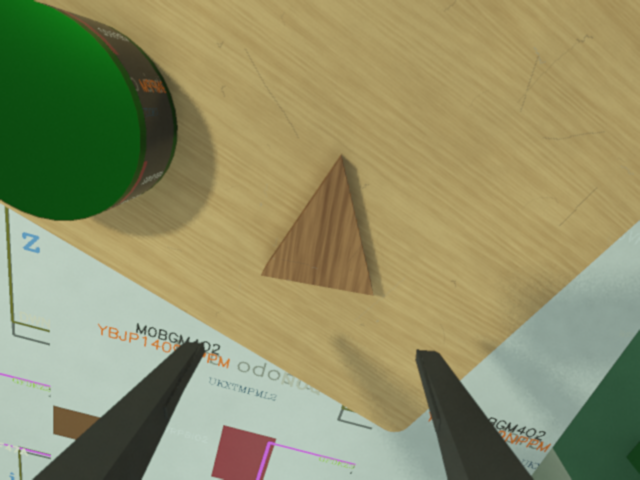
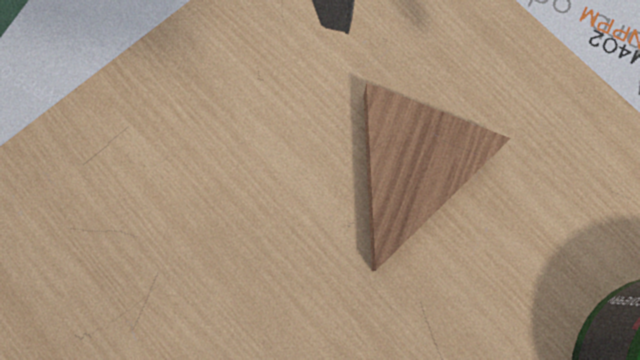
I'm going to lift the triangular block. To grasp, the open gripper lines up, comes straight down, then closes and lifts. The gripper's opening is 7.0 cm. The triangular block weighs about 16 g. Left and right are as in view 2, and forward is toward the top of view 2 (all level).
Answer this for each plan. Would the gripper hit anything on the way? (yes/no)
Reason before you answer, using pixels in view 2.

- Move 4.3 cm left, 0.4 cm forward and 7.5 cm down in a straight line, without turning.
Path of the gripper's tip: (492, 56) to (315, 133)
Height above the table: 8.2 cm to 0.7 cm
After 8.1 cm, a finger hits the triangular block at (412, 144).
Answer: yes
